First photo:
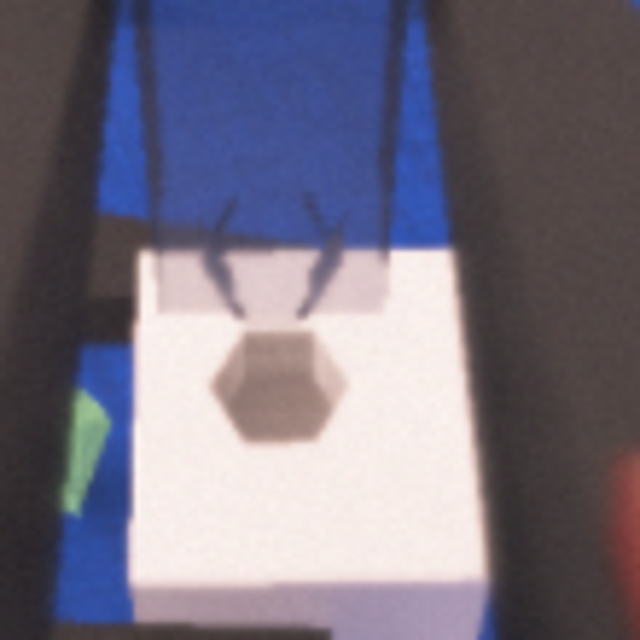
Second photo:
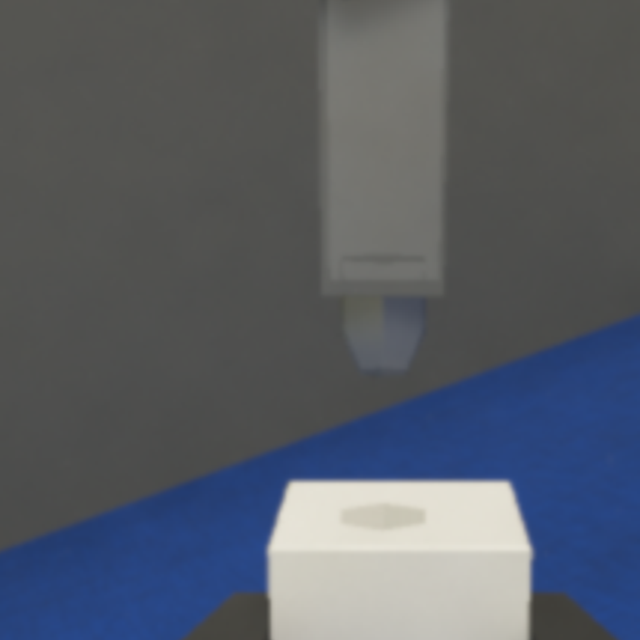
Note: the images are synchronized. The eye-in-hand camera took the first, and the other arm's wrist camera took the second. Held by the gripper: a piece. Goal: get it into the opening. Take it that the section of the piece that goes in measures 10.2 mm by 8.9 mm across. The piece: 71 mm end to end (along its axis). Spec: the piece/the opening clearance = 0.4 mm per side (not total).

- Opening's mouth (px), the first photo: (279, 385)
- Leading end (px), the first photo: (271, 291)
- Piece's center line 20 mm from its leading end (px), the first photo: (270, 157)
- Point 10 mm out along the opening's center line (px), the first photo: (279, 329)
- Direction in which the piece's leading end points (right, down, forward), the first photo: [-0.03, 0.58, 0.81]
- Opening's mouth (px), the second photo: (382, 516)
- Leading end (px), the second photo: (383, 372)
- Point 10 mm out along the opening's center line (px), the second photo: (382, 429)
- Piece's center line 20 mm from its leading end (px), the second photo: (384, 180)
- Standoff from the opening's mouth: 16.5 mm
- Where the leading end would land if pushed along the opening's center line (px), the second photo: (383, 517)
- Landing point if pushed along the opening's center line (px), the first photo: (272, 386)

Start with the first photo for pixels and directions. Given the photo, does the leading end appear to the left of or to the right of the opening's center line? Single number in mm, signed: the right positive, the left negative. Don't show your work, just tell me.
-0.6

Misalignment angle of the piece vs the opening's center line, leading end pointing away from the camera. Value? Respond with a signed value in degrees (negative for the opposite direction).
0

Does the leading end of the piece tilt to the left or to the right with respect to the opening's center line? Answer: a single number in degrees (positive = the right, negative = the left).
0
